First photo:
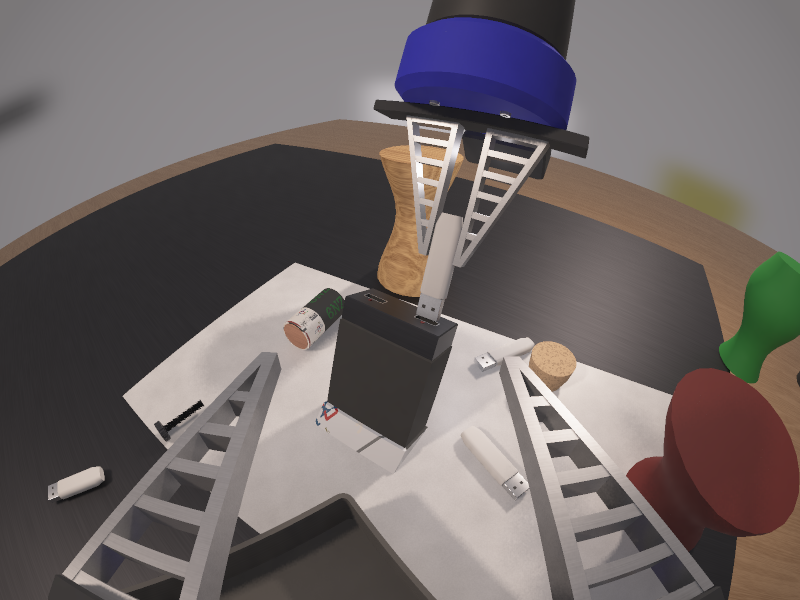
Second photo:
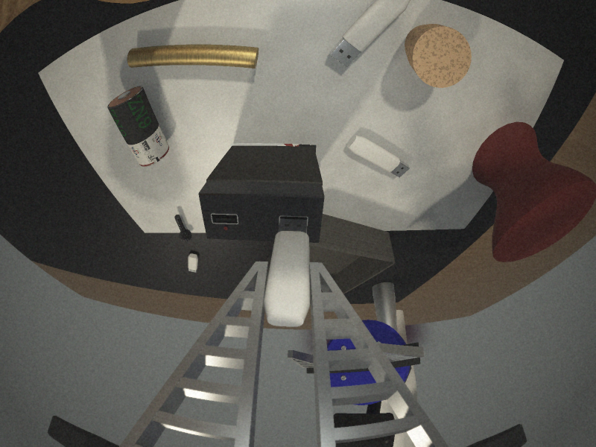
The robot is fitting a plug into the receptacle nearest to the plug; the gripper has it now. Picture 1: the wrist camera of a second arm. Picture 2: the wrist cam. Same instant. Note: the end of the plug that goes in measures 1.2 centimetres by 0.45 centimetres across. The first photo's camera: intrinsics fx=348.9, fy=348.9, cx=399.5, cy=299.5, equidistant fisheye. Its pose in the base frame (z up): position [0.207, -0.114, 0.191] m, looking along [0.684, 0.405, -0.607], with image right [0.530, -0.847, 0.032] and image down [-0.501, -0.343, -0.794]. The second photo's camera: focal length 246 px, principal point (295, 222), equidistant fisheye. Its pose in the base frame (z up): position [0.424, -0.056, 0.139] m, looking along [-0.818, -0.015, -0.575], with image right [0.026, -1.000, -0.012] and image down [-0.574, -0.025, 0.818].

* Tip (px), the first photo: (427, 317)
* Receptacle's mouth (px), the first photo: (426, 320)
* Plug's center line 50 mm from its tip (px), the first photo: (450, 221)
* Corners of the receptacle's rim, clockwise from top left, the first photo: (414, 317), (418, 314), (439, 323), (435, 326)
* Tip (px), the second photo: (293, 223)
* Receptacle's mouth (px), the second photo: (293, 221)
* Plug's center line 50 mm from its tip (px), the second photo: (286, 311)
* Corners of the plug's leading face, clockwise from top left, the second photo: (280, 218), (306, 219), (306, 227), (280, 226)
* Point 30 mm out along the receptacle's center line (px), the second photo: (293, 267)
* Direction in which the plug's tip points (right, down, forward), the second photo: [0.04, -0.52, 0.85]
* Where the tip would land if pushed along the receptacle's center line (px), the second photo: (293, 221)
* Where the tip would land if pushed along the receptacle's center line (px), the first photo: (426, 320)
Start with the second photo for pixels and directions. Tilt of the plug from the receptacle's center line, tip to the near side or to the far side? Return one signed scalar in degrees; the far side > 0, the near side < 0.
3.1
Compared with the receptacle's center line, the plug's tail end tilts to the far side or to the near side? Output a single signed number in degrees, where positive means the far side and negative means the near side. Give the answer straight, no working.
-3.1
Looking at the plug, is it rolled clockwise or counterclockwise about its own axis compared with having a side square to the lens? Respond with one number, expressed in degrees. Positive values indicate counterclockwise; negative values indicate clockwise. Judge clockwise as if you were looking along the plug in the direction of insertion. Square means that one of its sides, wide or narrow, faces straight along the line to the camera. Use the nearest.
3.0
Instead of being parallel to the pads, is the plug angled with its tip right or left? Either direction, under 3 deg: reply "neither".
neither
